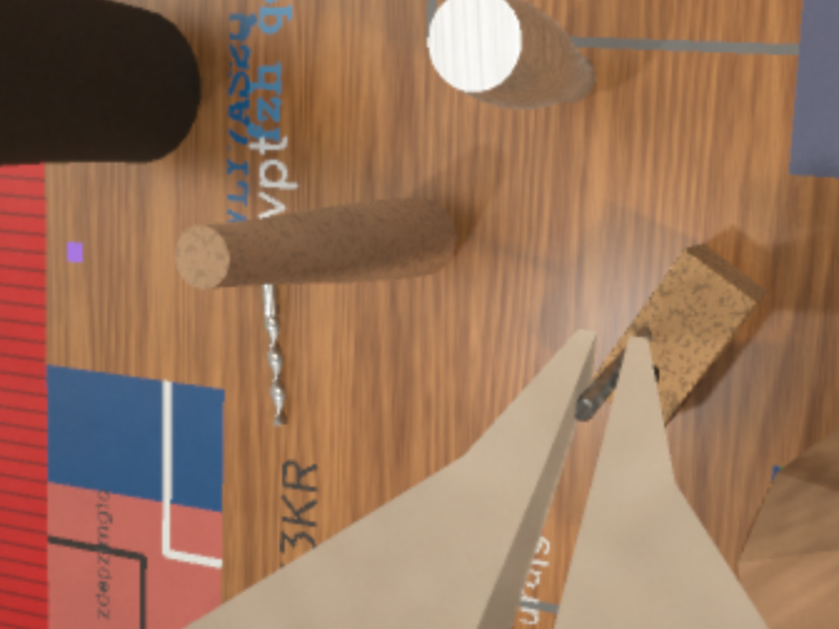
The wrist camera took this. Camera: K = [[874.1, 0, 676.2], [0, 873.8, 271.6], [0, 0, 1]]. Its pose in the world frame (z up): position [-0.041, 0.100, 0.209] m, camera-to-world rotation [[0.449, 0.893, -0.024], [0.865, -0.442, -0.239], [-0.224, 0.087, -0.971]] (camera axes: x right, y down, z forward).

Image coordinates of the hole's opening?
(648, 374)
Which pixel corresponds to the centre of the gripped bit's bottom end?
(647, 334)
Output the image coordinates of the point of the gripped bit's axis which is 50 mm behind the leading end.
(589, 402)
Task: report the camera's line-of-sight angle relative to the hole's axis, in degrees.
18.9°
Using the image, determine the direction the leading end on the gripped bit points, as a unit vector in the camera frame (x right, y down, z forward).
[0.16, -0.16, 0.97]
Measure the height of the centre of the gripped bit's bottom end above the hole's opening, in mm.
0.3 mm
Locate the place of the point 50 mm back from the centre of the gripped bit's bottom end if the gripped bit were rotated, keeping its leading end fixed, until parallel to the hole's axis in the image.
(571, 380)
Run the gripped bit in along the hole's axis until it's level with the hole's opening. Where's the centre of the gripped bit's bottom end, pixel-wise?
(648, 333)
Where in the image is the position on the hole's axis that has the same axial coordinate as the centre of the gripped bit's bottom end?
(648, 375)
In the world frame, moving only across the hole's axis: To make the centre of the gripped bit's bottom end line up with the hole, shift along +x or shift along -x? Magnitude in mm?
+x, 8.3 mm
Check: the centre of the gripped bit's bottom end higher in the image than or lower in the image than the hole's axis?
higher
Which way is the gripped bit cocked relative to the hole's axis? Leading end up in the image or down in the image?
up
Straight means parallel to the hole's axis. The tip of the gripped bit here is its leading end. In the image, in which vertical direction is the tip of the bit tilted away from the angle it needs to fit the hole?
Up
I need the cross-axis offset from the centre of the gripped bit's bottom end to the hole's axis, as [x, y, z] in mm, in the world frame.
[8.3, -4.1, 0.0]
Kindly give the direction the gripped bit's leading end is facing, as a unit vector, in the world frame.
[-0.09, -0.02, -1.00]
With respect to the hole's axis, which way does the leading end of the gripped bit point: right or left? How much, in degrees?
left, 3.7°
